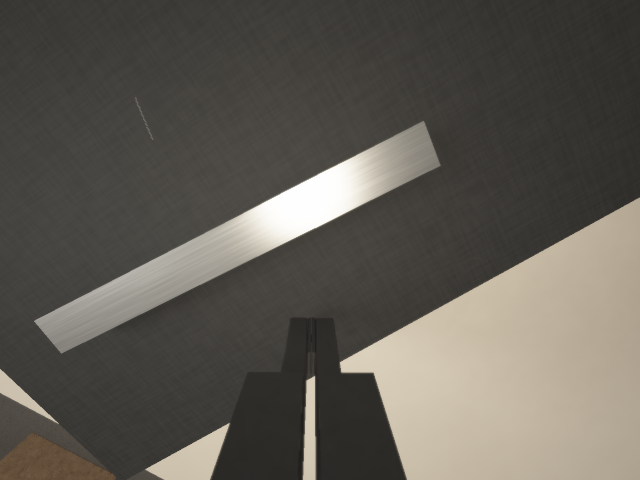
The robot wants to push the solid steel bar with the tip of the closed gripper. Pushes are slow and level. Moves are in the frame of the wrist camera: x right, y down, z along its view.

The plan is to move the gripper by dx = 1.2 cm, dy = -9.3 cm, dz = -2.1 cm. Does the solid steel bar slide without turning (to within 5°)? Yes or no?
No

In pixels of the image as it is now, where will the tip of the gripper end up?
(335, 141)

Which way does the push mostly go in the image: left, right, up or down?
up

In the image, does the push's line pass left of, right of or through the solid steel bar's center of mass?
Right of it
